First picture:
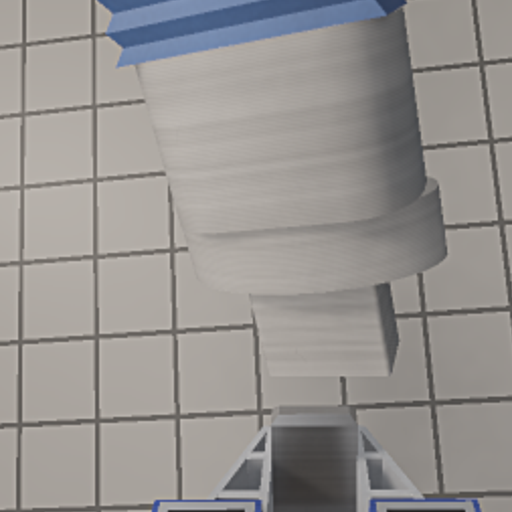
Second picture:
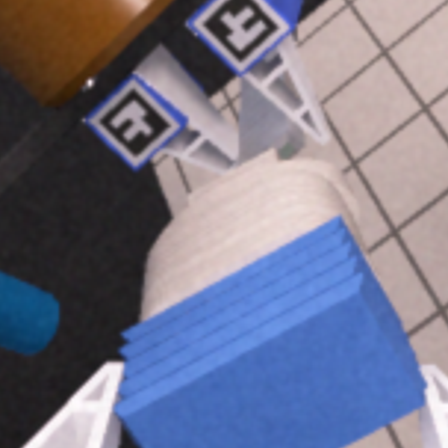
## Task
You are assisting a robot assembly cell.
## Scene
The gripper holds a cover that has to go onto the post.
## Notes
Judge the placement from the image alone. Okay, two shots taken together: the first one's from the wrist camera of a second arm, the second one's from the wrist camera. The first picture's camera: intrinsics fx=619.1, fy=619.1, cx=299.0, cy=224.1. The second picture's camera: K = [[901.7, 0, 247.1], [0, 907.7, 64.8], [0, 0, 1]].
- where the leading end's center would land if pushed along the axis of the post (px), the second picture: (243, 159)
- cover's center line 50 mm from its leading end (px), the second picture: (260, 313)
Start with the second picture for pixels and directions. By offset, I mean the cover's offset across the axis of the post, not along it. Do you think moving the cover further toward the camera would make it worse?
Yes
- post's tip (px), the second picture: (271, 163)
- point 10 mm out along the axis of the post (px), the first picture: (313, 361)
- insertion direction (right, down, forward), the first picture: [0.01, 0.96, 0.27]
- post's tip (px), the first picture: (314, 409)
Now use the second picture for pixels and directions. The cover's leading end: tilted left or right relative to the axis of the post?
left
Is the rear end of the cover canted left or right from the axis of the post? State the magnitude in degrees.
right, 4.0 deg
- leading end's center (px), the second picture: (242, 192)
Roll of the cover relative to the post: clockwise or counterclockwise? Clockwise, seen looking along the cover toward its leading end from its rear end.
clockwise
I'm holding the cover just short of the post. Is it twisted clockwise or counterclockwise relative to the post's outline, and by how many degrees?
Clockwise, 16.0 degrees.
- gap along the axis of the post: 13 mm
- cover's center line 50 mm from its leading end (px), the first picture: (273, 65)
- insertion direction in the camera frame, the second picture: [0.01, -0.43, 0.91]
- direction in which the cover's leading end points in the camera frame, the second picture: [-0.06, -0.24, 0.97]
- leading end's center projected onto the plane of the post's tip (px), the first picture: (335, 425)
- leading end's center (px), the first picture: (335, 358)
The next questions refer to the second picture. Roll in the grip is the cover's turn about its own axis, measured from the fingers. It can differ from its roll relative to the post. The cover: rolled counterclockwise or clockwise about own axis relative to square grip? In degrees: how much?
counterclockwise, 28.7 deg
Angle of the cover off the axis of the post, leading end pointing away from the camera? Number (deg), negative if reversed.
11.0
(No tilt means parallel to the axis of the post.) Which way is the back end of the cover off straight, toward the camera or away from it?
Toward the camera, by 11.0°.
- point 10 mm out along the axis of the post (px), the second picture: (272, 188)
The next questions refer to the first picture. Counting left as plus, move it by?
4 mm
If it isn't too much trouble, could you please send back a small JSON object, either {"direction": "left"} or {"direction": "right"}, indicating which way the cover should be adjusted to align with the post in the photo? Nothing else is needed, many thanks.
{"direction": "left"}
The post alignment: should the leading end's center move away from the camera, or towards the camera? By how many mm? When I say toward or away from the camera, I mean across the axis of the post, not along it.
away, 5 mm
